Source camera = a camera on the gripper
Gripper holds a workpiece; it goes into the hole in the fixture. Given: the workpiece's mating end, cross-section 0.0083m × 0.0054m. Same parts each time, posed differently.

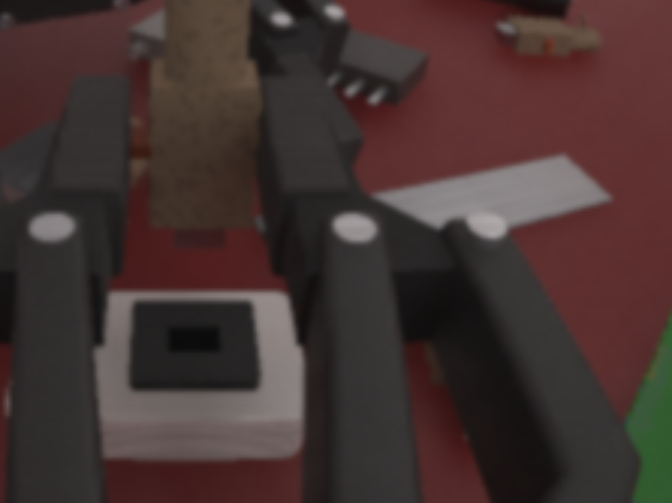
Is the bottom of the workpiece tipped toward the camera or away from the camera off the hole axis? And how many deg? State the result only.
0°
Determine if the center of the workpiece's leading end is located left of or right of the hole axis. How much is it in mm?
0.0 mm
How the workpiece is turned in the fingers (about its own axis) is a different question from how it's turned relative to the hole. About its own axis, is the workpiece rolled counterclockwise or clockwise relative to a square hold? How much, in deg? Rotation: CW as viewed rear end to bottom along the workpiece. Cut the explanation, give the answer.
0°
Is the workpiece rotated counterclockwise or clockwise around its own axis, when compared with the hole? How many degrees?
0°
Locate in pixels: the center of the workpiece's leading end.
x=198, y=238

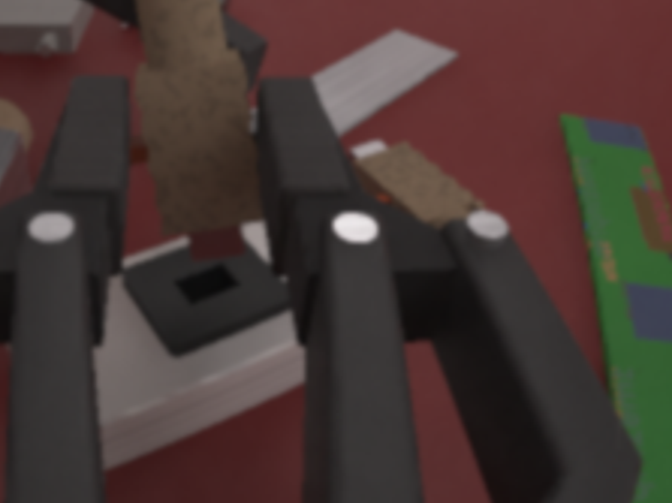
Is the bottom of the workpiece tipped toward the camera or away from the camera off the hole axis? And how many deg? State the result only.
16° toward
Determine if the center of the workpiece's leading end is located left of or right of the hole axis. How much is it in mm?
1.9 mm right
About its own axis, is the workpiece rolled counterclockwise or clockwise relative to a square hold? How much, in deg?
2° clockwise
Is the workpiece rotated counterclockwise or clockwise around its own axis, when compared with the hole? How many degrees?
27° clockwise
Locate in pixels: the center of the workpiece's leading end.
x=218, y=251

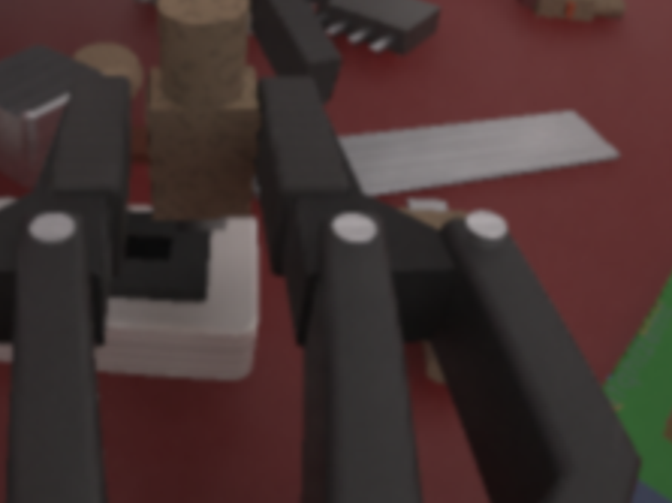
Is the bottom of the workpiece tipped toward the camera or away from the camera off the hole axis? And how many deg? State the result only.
14° away
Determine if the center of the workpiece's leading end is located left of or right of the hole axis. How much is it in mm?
9.5 mm right
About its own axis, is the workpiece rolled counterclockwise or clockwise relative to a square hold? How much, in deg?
0°
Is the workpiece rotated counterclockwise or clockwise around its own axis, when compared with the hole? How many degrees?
5° counterclockwise
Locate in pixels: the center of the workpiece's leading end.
x=200, y=218

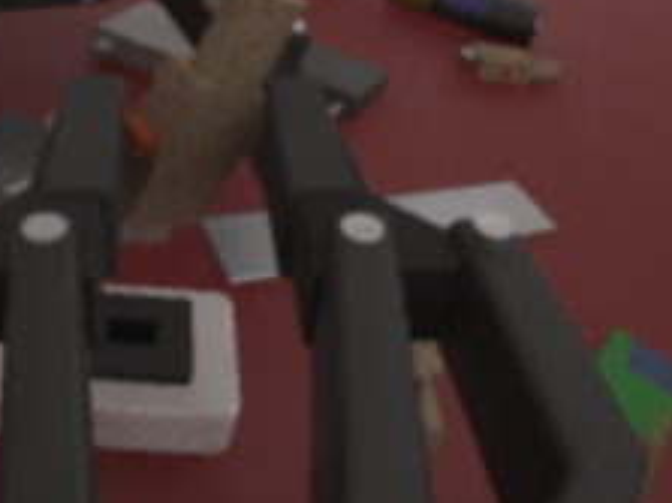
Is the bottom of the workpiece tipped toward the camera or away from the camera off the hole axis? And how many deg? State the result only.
4° toward
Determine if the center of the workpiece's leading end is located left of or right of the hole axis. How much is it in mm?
1.0 mm left
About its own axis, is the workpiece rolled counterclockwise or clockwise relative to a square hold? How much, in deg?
30° counterclockwise
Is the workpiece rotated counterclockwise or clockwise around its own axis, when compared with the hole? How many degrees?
30° counterclockwise
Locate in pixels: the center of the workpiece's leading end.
x=136, y=231

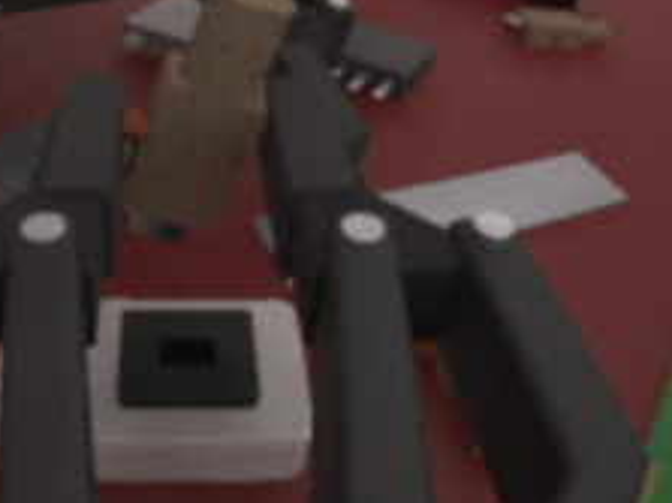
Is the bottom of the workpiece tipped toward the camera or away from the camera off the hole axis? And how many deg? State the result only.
6° away
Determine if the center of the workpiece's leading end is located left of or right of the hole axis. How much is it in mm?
5.7 mm left
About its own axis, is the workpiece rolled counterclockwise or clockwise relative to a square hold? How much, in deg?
3° clockwise
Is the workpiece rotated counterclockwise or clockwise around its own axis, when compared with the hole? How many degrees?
3° clockwise
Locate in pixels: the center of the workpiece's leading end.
x=154, y=226

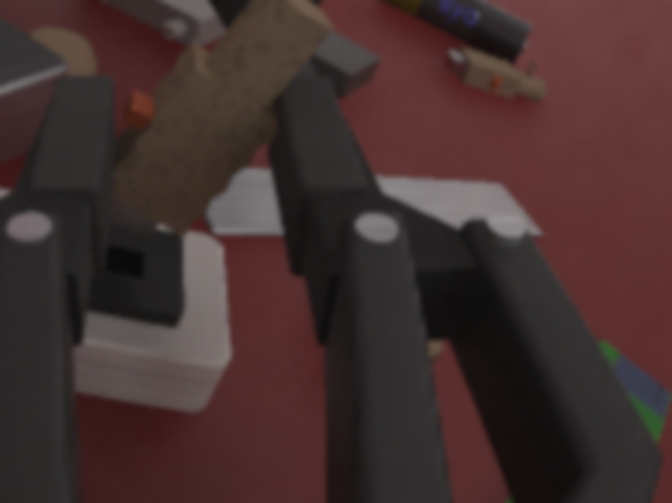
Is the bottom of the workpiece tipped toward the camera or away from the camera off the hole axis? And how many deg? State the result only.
4° toward
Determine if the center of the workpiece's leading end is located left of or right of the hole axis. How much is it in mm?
0.8 mm left
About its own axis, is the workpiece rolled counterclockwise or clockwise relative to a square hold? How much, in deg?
0°
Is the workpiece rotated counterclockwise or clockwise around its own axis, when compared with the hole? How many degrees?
0°
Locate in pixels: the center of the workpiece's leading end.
x=122, y=221

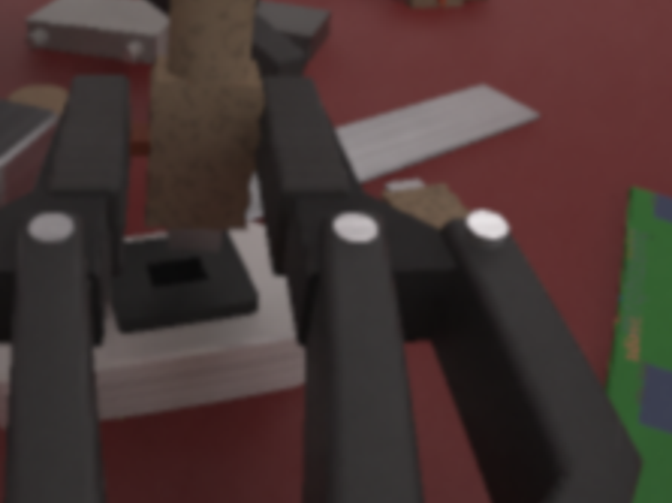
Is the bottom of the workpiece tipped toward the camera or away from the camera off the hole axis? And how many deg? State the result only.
1° away
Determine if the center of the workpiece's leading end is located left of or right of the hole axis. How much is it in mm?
2.6 mm right
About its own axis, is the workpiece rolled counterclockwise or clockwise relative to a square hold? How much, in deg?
0°
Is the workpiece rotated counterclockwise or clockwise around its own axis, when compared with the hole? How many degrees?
12° clockwise
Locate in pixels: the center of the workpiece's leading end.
x=193, y=241

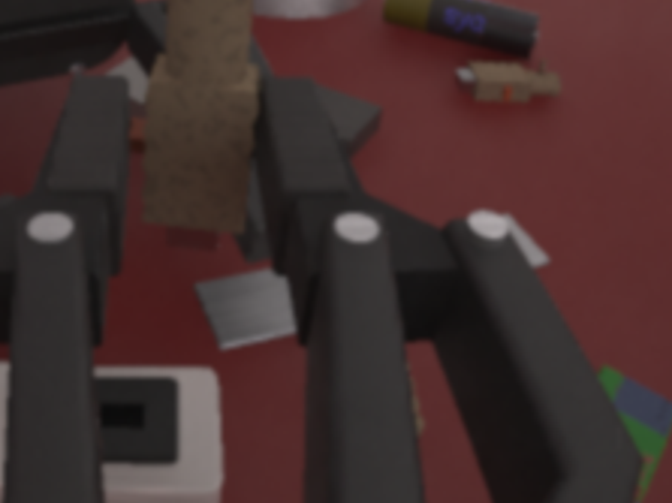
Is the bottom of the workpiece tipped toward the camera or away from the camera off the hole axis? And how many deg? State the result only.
1° toward
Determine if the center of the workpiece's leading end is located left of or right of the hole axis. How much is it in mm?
12.9 mm right
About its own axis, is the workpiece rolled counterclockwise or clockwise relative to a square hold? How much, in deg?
9° clockwise
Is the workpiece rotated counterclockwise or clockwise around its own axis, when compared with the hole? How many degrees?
9° clockwise
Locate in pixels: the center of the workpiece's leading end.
x=192, y=238
